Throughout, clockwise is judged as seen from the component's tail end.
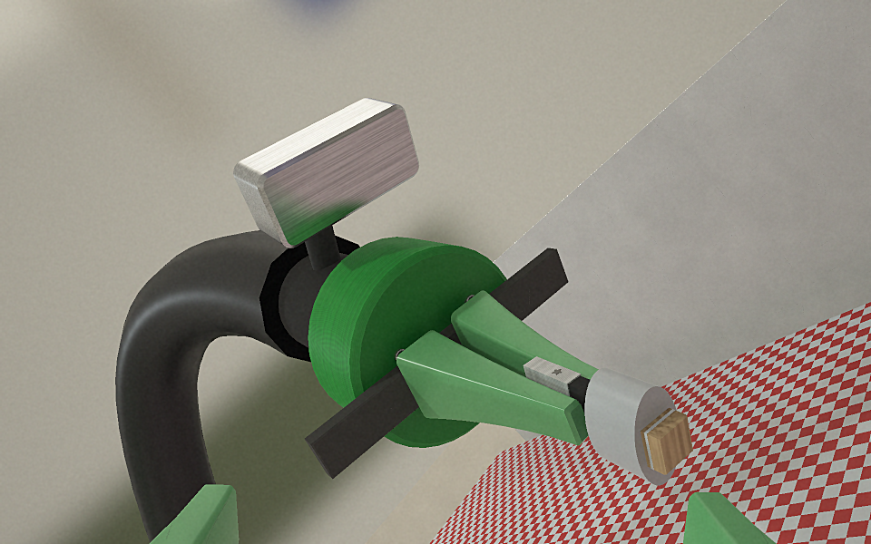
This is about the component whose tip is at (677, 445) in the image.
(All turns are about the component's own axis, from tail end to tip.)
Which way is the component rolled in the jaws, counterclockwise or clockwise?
Counterclockwise
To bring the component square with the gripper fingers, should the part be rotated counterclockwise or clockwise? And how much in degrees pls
Clockwise, 7°
